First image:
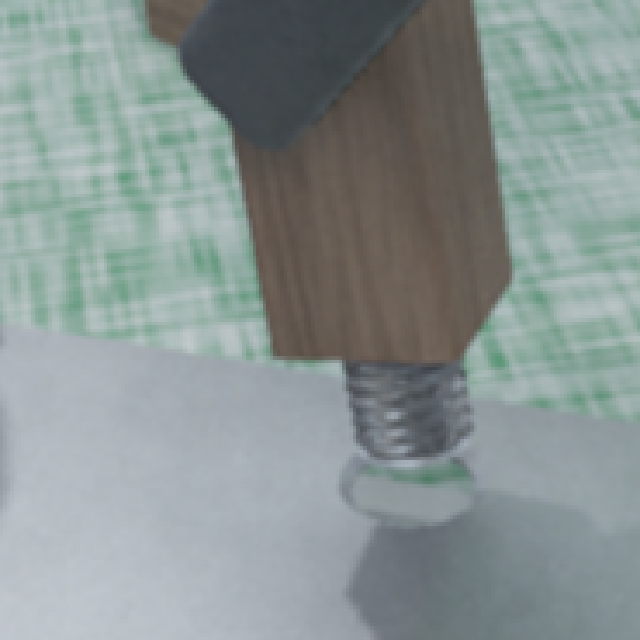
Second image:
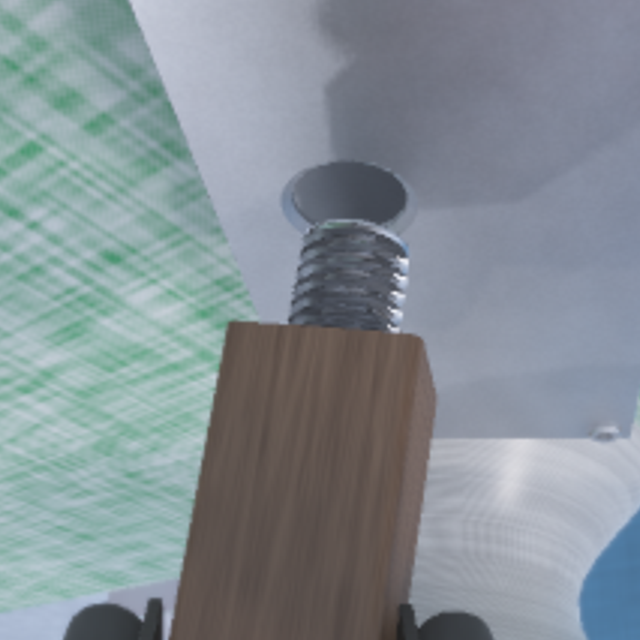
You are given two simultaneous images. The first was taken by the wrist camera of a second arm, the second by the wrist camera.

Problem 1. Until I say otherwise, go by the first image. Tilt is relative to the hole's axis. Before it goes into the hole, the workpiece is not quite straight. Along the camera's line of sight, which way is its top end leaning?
Away from the camera

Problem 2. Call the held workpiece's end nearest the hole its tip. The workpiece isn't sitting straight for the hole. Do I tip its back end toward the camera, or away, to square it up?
Toward

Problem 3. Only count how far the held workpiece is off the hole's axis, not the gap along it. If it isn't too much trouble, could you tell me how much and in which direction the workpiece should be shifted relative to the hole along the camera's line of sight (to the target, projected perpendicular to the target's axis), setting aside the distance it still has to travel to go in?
2 mm away from the camera

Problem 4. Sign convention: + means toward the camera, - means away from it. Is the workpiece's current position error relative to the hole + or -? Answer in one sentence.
The error is +.

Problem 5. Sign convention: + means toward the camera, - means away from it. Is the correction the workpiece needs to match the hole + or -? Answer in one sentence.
The correction is -.

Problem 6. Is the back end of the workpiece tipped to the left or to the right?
left

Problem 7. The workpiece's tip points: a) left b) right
b
